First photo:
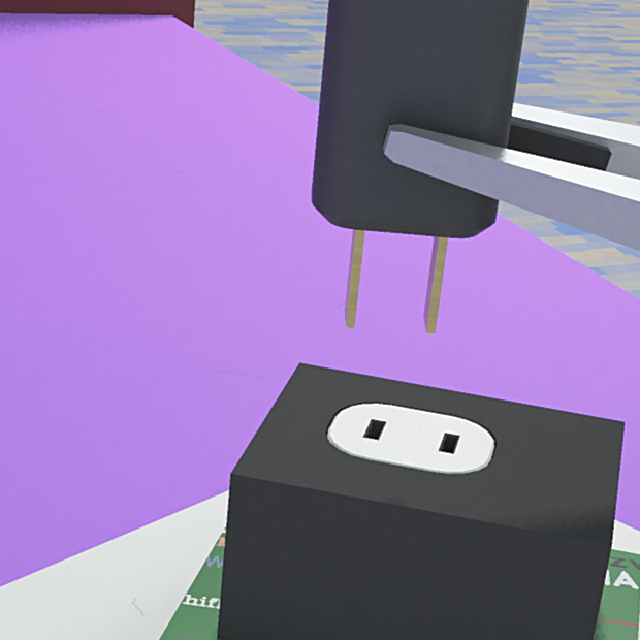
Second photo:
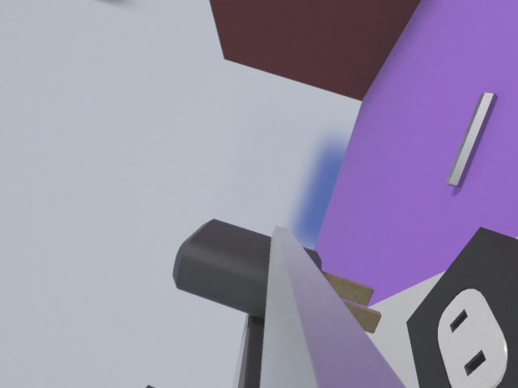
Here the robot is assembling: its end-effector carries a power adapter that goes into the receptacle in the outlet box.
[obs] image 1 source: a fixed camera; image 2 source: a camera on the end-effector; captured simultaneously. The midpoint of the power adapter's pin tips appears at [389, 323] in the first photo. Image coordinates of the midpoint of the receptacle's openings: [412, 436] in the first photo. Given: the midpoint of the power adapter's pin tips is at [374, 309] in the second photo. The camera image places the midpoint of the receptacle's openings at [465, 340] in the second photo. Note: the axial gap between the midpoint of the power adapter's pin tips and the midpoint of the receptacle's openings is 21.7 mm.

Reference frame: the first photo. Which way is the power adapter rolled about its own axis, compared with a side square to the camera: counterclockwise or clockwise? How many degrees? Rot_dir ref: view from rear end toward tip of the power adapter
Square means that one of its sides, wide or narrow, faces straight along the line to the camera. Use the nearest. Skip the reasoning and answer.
6° counterclockwise
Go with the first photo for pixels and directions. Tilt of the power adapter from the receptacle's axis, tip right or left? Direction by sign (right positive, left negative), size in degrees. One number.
0
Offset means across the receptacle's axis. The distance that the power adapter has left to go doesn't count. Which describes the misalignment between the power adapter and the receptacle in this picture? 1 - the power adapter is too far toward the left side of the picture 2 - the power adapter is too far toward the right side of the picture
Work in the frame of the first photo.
1
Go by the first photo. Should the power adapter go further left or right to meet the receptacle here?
right
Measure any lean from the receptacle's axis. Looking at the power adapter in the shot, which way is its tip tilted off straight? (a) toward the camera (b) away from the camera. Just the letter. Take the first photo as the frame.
b
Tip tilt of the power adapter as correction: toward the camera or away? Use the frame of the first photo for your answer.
As correction, the tip should be tilted 3° toward the camera.
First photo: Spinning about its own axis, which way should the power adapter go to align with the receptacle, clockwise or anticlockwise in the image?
It should go clockwise.
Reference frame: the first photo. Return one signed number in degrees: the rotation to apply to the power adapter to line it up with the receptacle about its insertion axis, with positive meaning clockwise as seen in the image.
14
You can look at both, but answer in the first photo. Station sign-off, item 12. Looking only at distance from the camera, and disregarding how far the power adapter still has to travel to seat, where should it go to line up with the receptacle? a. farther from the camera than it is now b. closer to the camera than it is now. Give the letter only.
a
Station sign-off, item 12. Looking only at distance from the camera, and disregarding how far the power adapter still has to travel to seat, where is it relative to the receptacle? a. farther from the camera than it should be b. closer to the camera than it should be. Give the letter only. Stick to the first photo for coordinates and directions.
b
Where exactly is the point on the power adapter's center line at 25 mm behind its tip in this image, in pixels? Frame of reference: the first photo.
[407, 174]
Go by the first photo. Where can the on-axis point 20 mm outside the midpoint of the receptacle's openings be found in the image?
[427, 326]
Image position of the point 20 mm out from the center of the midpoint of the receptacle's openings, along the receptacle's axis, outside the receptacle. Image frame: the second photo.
[391, 312]
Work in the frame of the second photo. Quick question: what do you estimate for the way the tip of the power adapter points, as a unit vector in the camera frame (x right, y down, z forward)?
[0.95, 0.29, -0.12]
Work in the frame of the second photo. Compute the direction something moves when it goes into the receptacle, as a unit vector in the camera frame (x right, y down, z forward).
[0.94, 0.33, -0.10]
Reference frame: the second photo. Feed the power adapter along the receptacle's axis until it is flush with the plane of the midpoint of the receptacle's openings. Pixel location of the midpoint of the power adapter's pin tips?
[447, 336]
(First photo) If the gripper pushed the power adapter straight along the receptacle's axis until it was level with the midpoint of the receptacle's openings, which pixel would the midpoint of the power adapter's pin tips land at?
[374, 445]
